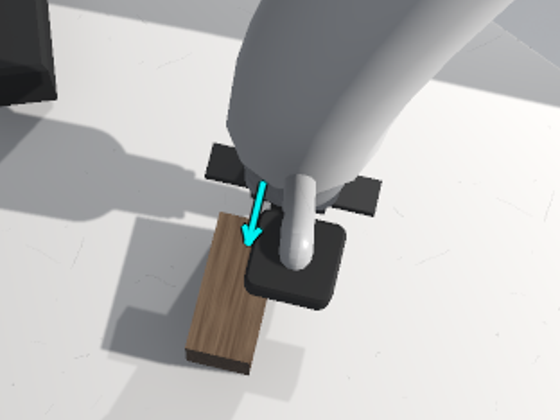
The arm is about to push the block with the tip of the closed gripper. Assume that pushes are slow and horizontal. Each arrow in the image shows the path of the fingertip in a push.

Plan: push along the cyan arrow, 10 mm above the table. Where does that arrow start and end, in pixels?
From [263, 183] to [248, 242]

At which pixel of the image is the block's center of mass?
[234, 294]

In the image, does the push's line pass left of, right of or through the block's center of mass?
Through it

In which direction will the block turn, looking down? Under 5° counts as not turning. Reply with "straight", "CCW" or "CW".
straight
